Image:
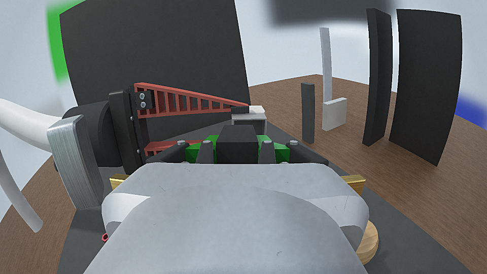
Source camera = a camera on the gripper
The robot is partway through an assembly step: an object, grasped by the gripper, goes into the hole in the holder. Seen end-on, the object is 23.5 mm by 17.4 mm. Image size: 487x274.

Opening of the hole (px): (249, 131)
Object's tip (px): (238, 135)
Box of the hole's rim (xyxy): [234, 119, 265, 142]
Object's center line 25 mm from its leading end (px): (238, 143)
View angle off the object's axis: 14°
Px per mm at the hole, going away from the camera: 1.1
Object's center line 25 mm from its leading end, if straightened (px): (238, 146)
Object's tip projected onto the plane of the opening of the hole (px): (238, 132)
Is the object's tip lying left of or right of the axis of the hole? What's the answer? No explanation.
Left
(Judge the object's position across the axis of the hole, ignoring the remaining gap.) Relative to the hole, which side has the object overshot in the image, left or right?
Left
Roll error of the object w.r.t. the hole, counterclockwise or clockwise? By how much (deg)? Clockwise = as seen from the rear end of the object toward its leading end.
0°
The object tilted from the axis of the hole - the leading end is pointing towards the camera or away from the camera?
Away
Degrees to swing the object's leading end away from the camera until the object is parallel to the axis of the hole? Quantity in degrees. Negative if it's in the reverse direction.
-6
